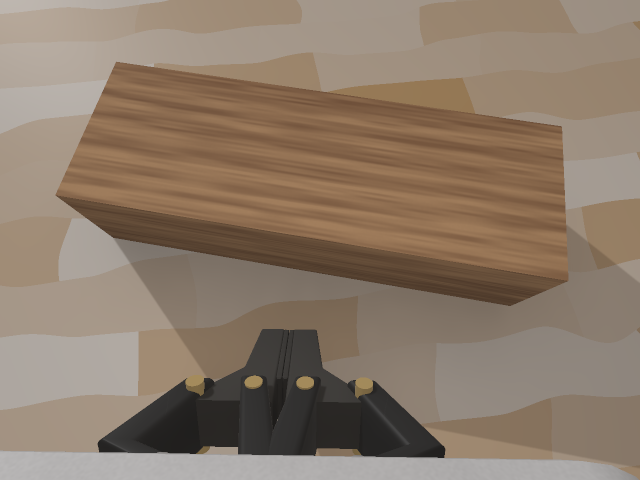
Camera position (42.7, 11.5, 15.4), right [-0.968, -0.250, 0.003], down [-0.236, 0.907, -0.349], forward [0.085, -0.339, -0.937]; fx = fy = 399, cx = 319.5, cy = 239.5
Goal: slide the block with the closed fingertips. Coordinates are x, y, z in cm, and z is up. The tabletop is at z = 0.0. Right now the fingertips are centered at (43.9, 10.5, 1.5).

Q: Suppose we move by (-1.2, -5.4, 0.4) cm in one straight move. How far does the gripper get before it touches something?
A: About 2.7 cm
